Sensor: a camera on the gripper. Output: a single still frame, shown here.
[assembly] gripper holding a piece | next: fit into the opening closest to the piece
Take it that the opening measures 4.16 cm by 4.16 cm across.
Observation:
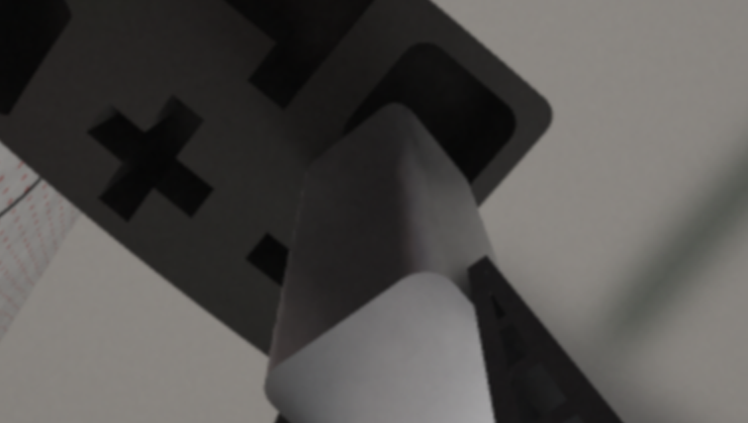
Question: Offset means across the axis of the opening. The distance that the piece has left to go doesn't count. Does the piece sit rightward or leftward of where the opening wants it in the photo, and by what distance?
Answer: Leftward, 12.6 mm
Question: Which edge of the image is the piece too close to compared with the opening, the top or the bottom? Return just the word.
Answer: bottom
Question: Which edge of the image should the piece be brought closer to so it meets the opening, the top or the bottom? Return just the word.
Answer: top
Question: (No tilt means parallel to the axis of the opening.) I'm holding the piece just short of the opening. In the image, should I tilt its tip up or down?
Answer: Down
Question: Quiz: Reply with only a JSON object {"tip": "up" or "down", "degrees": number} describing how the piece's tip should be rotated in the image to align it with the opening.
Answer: {"tip": "down", "degrees": 4}
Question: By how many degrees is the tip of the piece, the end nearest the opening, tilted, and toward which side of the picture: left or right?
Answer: 2° to the left
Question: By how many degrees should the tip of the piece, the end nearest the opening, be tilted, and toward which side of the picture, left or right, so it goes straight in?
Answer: 2° to the right
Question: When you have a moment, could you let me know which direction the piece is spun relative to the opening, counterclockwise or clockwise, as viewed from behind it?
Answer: Clockwise
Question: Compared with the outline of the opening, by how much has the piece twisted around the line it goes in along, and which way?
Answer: Clockwise, 12°.
